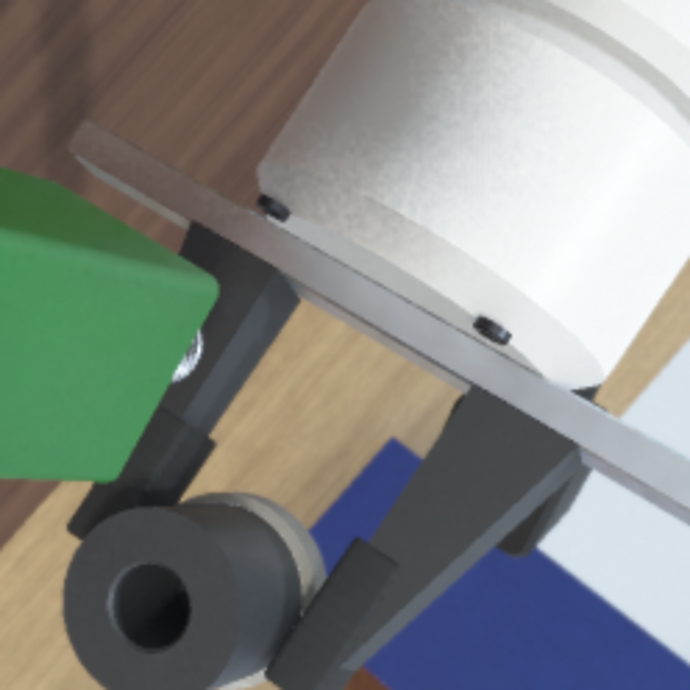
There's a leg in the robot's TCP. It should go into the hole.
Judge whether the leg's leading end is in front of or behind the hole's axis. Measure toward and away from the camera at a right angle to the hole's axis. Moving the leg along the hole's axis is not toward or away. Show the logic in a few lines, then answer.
Leading end at (166, 344), hole at (148, 606)
Gap along the axis ≈ 12.9 mm
Pushed straight in, it lands at (207, 352)
Its miss has a component of 67.7 px toward the viewer
Scale that way ≈ 7.02 px/mm
Offset = 67.7 / 7.02 = 9.6 mm
So: in front
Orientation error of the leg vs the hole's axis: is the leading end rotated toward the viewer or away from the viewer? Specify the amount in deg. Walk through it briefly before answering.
Leading end at (166, 344)
30 mm back along its center line: (42, 323)
If it were straight, that would be at (43, 321)
The difference has a component of 1.2 px away from the viewer
At about 8.6 px/mm, that's 1.2 / 8.6 = 0.1 mm
Its tail end leans asin(0.1 / 30) = 0° that way
So: 0 degrees
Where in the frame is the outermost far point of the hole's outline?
(111, 606)
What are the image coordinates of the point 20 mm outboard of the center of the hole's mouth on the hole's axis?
(76, 622)
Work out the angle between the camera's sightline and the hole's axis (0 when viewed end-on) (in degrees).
26
